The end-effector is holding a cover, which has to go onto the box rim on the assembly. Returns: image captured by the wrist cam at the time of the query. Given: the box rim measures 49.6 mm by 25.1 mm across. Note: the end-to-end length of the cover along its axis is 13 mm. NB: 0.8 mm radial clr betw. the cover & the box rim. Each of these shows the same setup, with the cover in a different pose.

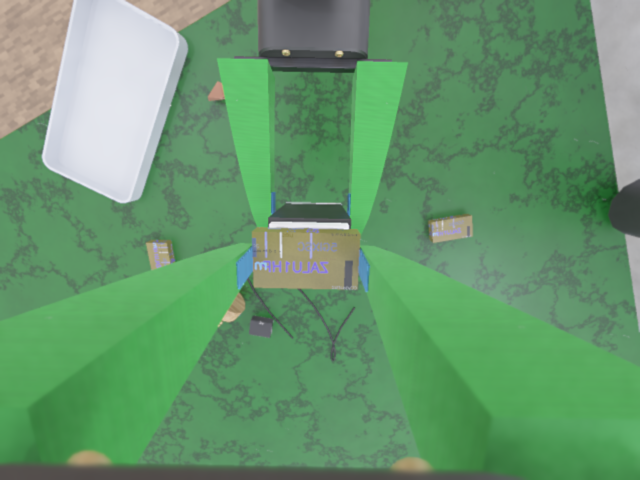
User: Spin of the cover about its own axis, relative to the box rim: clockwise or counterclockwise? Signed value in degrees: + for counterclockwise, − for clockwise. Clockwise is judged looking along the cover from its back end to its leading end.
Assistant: 0.0
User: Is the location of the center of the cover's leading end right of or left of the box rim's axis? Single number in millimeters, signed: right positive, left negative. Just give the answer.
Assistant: 0
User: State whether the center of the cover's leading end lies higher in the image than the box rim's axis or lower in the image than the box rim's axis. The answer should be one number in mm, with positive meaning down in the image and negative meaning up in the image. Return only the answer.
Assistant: 0
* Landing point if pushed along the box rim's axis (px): [308, 244]
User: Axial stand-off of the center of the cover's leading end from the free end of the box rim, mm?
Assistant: Can't tell exactly when looking along the axis: probably 20 to 39 mm. A side view would help.

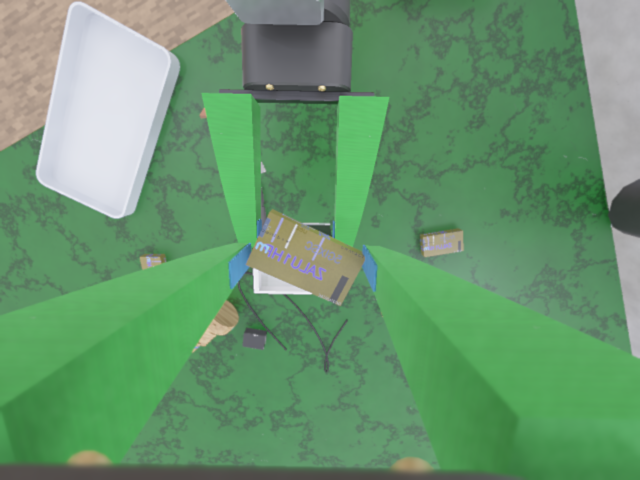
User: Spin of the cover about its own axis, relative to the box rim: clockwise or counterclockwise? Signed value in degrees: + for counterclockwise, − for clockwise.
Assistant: -25.1
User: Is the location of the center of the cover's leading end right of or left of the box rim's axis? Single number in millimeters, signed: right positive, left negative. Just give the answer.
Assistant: 5
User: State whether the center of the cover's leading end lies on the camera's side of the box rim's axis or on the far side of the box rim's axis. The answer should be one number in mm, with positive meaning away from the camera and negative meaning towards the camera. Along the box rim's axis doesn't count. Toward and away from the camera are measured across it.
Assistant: -22
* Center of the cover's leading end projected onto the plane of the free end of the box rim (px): [308, 245]
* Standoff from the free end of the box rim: 21 mm

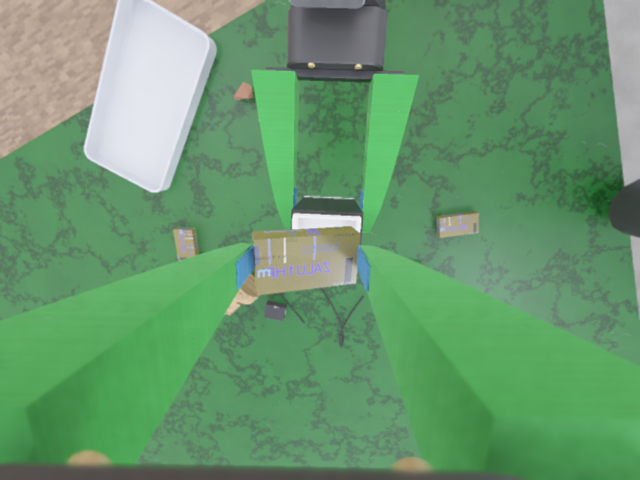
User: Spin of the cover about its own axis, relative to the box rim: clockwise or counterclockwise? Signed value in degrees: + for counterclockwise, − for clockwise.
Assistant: 1.3
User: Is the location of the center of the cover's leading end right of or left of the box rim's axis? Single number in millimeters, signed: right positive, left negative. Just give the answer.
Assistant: -11
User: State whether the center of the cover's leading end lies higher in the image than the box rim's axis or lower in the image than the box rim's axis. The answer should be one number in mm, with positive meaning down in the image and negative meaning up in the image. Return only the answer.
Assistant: -1
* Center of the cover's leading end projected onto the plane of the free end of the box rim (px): [311, 232]
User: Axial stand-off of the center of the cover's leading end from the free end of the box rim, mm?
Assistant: Can't tell exactly when looking along the axis: probably 49 to 70 mm. A side view would help.

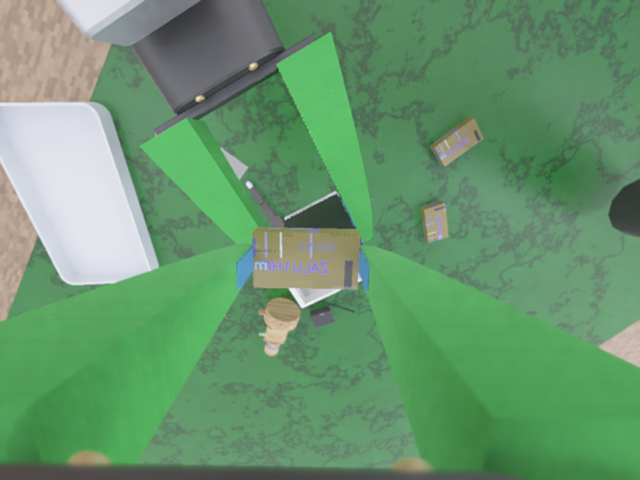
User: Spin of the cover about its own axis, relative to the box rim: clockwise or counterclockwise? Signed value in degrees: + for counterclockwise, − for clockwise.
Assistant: -28.4
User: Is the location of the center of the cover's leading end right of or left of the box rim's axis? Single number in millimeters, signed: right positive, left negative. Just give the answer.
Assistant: -11
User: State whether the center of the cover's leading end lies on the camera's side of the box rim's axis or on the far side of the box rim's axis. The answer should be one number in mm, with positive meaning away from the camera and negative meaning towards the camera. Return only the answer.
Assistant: -20
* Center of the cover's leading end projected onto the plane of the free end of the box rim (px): [306, 249]
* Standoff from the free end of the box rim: 7 mm

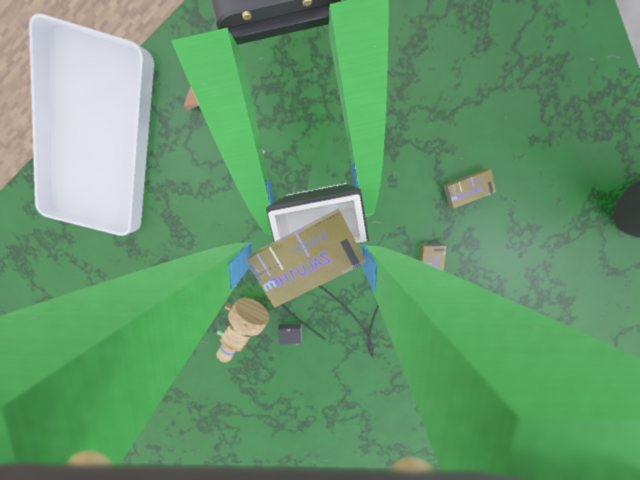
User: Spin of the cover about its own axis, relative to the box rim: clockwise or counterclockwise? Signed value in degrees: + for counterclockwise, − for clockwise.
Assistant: 16.7
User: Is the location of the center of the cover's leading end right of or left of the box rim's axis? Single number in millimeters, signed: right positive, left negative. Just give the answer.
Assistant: -6
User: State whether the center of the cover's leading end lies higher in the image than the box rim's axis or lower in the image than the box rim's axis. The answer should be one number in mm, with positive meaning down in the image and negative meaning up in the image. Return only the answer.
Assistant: 15
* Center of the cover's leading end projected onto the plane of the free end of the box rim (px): [307, 254]
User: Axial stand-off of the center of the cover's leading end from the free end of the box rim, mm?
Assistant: Can't tell exactly when looking along the axis: probably 0 to 14 mm. A side view would help.

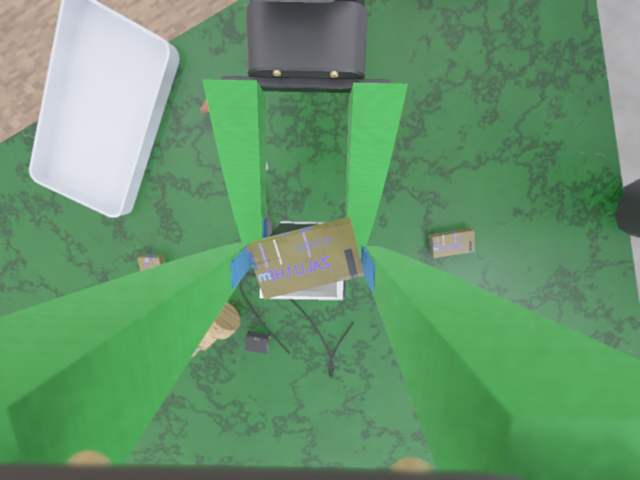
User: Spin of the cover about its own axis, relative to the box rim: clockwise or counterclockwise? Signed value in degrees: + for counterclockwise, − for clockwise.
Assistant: 15.6
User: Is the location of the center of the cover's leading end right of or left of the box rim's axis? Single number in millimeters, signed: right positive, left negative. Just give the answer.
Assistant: 1
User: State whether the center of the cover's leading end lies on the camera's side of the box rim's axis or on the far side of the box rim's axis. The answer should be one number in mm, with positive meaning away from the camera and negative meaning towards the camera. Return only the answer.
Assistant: -18
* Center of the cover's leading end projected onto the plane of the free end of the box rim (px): [307, 251]
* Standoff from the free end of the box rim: 6 mm
